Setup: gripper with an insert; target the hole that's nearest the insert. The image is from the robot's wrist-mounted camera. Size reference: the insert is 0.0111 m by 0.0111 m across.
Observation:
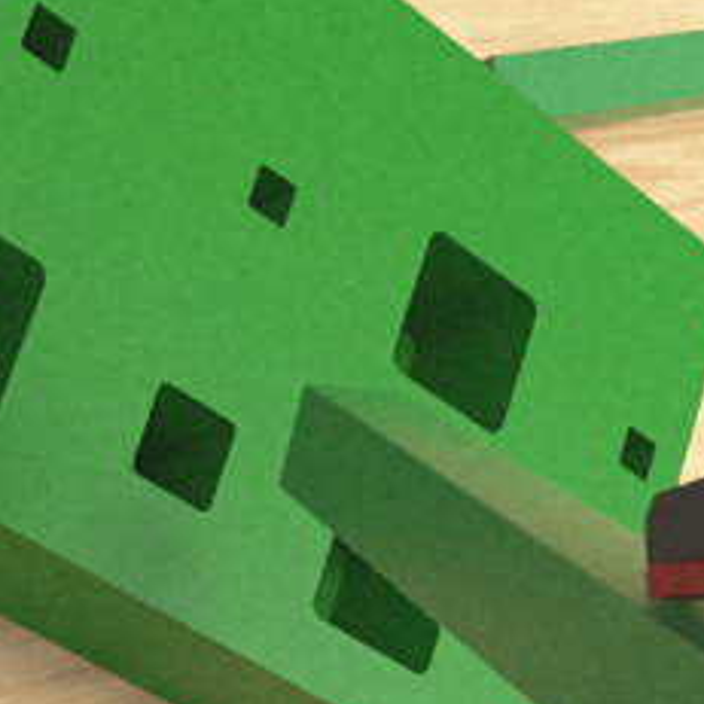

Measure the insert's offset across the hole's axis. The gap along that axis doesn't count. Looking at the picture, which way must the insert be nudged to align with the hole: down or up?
Up
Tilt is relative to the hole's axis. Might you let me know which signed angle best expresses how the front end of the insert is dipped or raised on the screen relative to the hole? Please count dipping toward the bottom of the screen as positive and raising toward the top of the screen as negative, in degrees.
-22.7°
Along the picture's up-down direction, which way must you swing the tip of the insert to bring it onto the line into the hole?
Downward
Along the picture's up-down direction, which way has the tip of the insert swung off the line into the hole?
Upward
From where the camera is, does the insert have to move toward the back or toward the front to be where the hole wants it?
back
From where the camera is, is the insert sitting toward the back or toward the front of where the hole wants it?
front
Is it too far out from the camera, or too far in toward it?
Too far in toward the camera, 6 mm.
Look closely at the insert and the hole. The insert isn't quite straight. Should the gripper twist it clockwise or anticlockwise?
clockwise
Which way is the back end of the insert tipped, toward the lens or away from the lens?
Toward the lens
